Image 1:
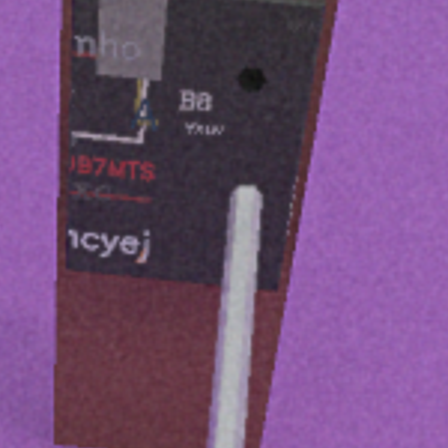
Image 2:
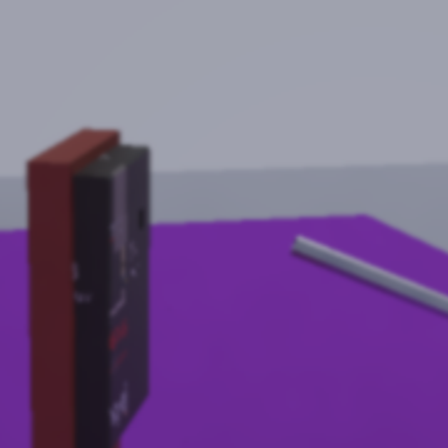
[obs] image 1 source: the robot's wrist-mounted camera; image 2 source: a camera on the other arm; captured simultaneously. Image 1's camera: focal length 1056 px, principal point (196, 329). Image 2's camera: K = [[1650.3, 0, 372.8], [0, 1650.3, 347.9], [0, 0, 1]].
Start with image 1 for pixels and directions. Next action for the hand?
Tilt the held hex bit's rear end 3° right and 19° to the near side, pivoting on its tip. Turn it 6° clockwise, as seen from its rear end. Shift the held hex bit 0.5 mm right and 2.9 mm to the near side. Then guide it straight in.

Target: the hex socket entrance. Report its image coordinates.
(251, 79)

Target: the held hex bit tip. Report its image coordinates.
(246, 193)

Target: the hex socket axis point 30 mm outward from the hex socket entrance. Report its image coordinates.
(251, 191)

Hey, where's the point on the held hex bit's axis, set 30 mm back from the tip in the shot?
(227, 427)

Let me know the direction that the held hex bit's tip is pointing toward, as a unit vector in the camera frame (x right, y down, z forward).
[0.09, -0.82, 0.56]

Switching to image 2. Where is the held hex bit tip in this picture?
(293, 245)

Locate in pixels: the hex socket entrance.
(141, 219)

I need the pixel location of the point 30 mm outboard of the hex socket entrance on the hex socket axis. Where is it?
(323, 228)

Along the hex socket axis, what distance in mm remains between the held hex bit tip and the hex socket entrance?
25.2 mm

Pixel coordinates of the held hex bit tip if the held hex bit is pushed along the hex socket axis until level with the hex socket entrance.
(140, 237)

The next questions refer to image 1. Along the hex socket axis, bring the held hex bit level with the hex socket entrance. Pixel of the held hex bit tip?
(247, 101)

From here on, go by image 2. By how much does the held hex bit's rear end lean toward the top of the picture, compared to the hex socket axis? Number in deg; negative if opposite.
-19

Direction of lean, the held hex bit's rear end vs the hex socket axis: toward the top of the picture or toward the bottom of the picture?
down
